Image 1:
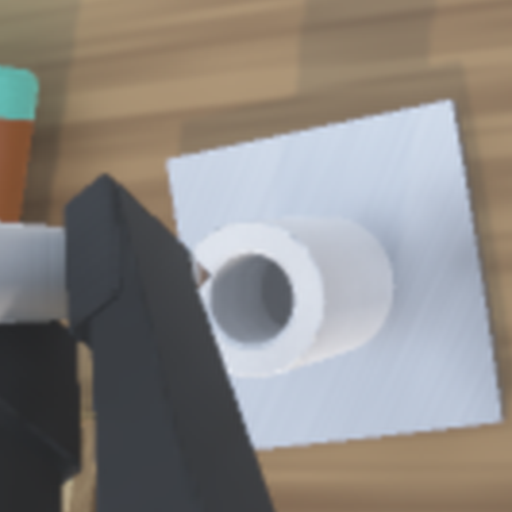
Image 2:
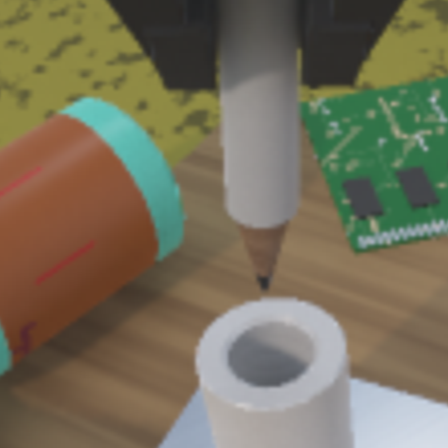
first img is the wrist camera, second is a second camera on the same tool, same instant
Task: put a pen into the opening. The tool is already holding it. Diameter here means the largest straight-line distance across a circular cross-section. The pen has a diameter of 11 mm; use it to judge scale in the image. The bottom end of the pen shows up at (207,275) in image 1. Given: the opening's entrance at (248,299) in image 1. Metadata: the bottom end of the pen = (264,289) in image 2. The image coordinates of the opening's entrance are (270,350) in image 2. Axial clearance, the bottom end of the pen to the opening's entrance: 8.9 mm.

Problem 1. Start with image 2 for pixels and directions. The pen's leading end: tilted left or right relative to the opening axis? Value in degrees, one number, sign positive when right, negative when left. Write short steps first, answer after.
Leading end at (264,289)
50 mm back along its center line: (258,17)
If it were straight, that would be at (223,19)
The difference has a component of 35.3 px right
At about 7.6 px/mm, that's 35.3 / 7.6 = 4.6 mm
Its back end leans asin(4.6 / 50) = 5° that way, so its leading end points left
Answer: -5
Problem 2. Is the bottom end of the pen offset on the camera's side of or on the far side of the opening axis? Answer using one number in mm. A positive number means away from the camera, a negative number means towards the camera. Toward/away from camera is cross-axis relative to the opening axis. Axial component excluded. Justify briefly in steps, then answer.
Image 2: leading end at (264,289), opening at (270,350)
Image 1: leading end at (207,275), opening at (248,299)
Let g be the gap along the axis, d the offset away from image 2's camera, and s the offset to the right in image 2
s ≈ 0.5 mm
In image 2 it looks 9.8 mm out along the axis: 0.68 g + 0.73 d = 9.8
In image 1 it looks -4.7 mm across the axis (down is positive): -0.85 d - 0.52 s = -4.7
Solving: g = 8.8 mm, d = 5.2 mm
Answer: 5.2
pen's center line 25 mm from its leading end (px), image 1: (143,274)
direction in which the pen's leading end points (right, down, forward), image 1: [0.46, 0.04, 0.89]
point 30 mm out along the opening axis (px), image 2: (248,210)
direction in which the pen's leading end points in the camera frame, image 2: [0.00, 0.67, 0.74]
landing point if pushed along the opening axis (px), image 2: (270,327)
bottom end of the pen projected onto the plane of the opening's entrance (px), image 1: (231,272)
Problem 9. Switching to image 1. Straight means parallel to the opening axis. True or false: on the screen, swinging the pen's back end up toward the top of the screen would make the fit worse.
True
